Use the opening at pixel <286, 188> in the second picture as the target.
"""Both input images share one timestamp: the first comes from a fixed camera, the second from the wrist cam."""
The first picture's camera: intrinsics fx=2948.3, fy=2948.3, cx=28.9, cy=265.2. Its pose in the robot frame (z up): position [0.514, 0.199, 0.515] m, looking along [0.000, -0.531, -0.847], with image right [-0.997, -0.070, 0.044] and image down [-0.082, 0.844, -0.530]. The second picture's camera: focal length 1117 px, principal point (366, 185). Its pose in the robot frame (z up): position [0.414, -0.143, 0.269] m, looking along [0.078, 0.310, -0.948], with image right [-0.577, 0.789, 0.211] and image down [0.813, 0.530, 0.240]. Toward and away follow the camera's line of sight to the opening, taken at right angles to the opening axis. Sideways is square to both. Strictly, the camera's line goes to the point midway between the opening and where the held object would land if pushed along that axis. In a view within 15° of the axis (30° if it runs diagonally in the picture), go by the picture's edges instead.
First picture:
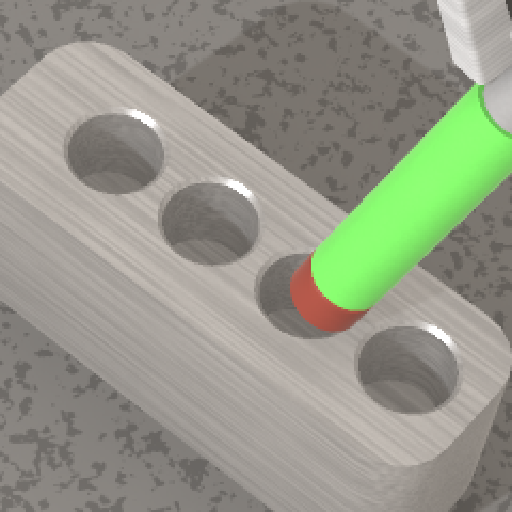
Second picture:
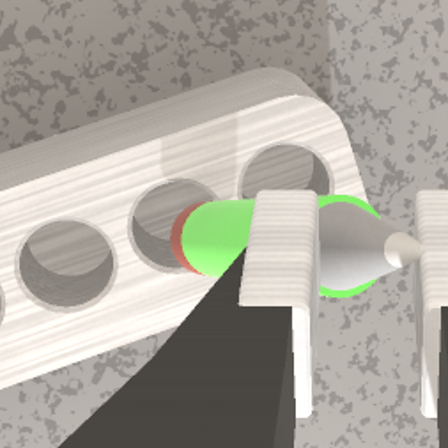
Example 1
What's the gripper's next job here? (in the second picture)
Swing the held marker's tail end 16° left and 10° to the far side, pivoting on its leading end. Move the held marker 0.0194 m right and 0.0014 m to the near side. Then push it straight in.
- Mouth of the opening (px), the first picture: (409, 366)
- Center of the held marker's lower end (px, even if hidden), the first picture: (323, 298)
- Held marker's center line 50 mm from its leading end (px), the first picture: (452, 169)
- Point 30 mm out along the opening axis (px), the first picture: (434, 281)
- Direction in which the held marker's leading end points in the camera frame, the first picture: [-0.36, 0.46, 0.81]
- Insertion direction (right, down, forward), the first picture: [-0.04, 0.53, 0.85]
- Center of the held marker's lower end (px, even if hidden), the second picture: (205, 238)
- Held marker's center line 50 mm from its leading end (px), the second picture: (288, 242)
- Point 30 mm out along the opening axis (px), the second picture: (309, 228)
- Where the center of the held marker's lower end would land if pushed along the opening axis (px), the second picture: (203, 230)
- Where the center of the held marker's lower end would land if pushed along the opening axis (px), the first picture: (319, 314)
